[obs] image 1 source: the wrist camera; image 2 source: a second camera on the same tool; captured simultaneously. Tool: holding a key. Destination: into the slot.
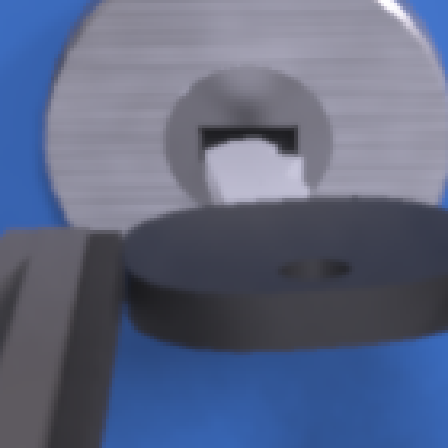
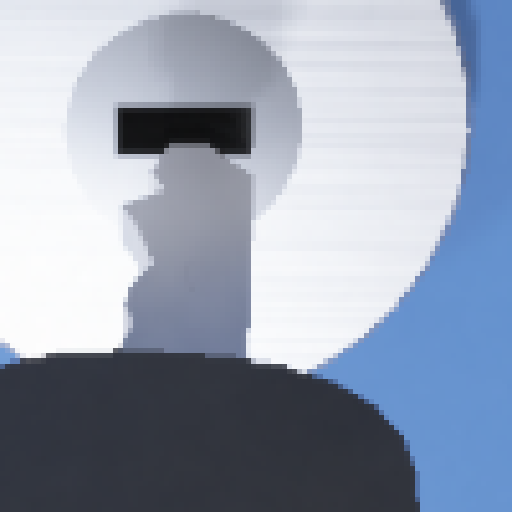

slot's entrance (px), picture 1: (248, 143)
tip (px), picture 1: (247, 153)
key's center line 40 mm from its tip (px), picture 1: (325, 316)
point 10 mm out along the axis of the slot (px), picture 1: (245, 207)
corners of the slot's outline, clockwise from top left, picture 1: (199, 126), (297, 125), (297, 159), (200, 160)
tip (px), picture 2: (189, 163)
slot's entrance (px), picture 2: (183, 130)
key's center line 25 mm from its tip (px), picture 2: (167, 441)
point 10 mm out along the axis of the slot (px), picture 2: (203, 176)
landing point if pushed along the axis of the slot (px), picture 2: (182, 146)
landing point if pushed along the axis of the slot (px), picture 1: (248, 131)

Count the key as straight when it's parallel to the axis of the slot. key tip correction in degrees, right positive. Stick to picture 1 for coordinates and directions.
6.3

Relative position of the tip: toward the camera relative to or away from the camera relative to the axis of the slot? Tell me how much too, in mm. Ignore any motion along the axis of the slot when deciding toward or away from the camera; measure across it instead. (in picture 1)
toward, 1 mm

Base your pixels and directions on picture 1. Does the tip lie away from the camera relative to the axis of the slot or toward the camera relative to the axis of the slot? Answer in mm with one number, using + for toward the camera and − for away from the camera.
1

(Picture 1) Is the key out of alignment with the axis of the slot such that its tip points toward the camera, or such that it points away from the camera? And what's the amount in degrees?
away, 14.7°

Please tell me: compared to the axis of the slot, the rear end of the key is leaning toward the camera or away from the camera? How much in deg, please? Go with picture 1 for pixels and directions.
toward, 14.7°
